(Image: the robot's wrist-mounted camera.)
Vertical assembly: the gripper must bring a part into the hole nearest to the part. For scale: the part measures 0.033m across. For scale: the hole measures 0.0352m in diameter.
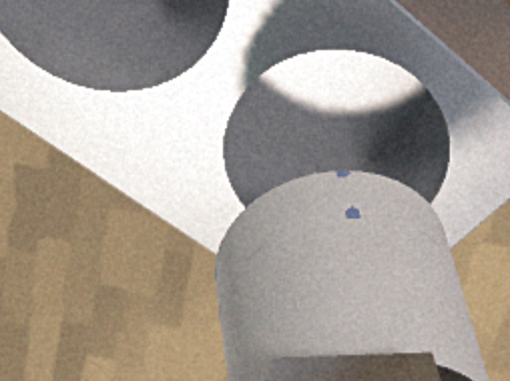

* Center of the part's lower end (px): (331,264)
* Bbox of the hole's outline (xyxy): [222, 50, 449, 247]
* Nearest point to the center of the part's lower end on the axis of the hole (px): (338,265)
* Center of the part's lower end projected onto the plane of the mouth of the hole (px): (330,155)

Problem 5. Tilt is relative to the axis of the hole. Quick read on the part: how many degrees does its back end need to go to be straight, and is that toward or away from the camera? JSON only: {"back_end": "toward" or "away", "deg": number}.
{"back_end": "toward", "deg": 4}

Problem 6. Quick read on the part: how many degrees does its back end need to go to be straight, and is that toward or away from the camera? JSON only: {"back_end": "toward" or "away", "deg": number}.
{"back_end": "toward", "deg": 4}
